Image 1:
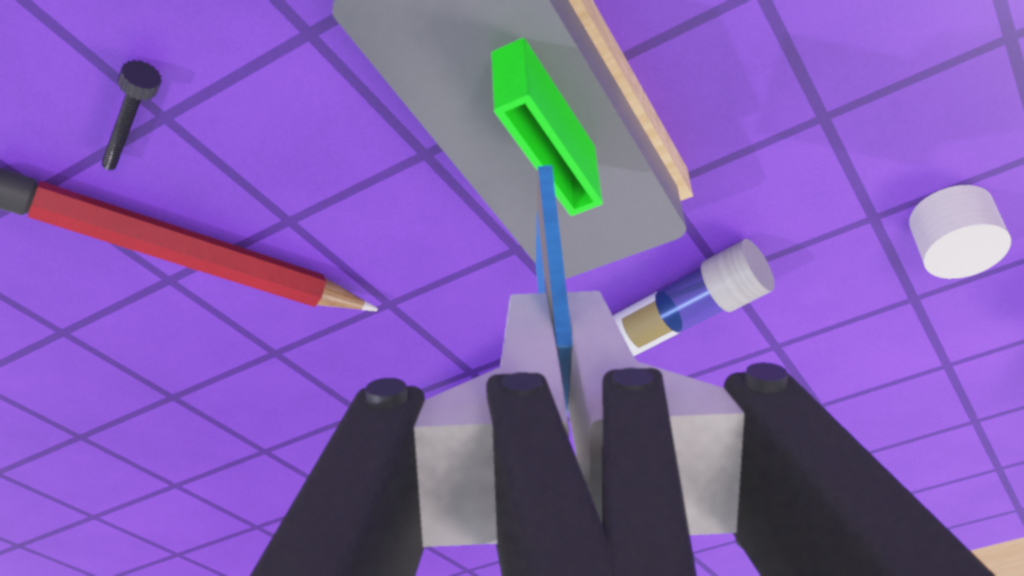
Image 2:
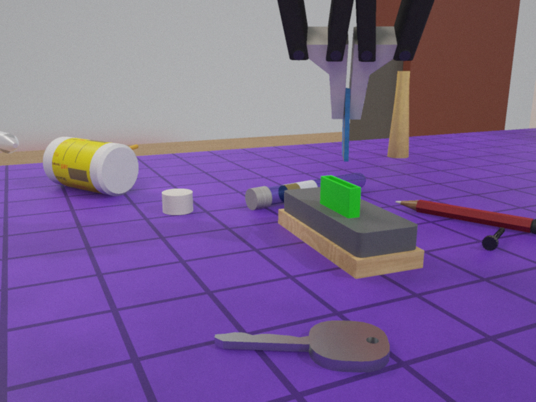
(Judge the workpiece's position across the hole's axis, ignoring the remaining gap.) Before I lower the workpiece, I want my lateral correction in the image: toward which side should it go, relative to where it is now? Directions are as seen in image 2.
The left.
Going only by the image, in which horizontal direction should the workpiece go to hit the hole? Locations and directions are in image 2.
Leftward
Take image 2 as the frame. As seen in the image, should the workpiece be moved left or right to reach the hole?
Left
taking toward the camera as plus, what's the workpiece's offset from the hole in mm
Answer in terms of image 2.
-1.9 mm
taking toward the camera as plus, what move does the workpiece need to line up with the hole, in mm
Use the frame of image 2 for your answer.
+1.9 mm
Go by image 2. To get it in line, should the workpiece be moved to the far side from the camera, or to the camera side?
To the camera side, 1.9 mm.
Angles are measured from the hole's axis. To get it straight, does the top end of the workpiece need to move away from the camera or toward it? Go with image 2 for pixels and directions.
Toward
